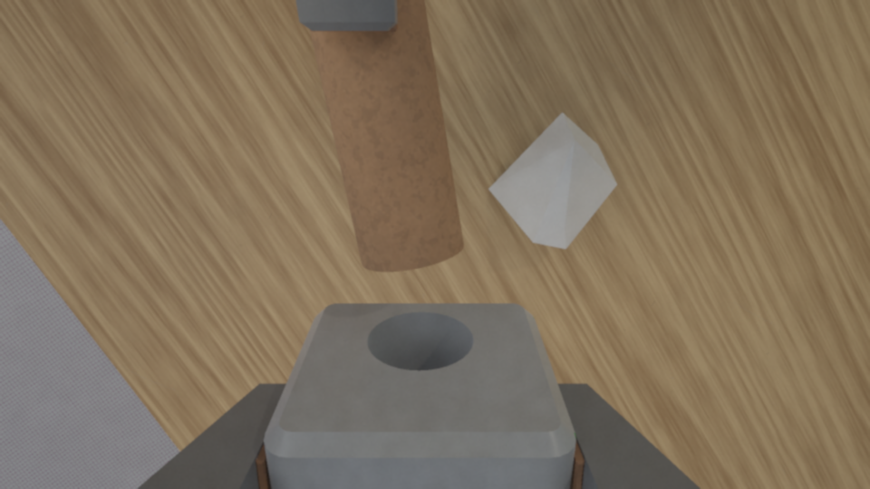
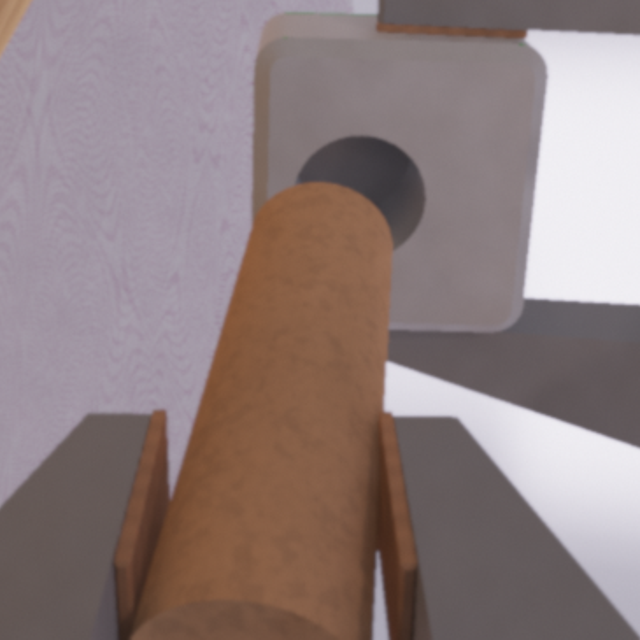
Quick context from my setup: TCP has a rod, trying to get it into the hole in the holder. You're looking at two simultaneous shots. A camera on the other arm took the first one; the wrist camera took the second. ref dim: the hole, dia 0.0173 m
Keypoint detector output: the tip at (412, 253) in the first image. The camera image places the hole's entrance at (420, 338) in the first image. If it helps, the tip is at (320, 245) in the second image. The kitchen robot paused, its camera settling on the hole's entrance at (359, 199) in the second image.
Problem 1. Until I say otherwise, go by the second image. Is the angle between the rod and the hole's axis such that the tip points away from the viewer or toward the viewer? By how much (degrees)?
8.8 deg toward
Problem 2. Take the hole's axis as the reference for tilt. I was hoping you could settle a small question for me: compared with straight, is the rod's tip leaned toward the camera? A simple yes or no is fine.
Yes
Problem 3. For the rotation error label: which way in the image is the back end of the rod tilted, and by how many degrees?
Left, 7.4°
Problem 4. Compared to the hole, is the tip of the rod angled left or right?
Right.
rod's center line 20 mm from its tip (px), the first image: (389, 129)
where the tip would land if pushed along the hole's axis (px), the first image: (414, 321)
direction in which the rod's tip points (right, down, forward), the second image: [0.12, -0.46, 0.88]
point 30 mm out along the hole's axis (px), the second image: (376, 300)
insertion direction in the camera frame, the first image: [0.00, 0.93, 0.38]
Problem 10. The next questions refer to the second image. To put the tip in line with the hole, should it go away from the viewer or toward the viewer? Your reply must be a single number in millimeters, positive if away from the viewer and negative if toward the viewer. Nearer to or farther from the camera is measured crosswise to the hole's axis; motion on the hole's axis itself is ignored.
-0.5
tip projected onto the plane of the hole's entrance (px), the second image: (318, 207)
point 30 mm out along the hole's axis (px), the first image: (418, 156)
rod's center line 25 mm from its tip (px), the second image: (296, 384)
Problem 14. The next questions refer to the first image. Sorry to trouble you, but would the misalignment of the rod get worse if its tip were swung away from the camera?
No
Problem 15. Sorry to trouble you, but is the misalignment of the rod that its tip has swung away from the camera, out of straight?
No
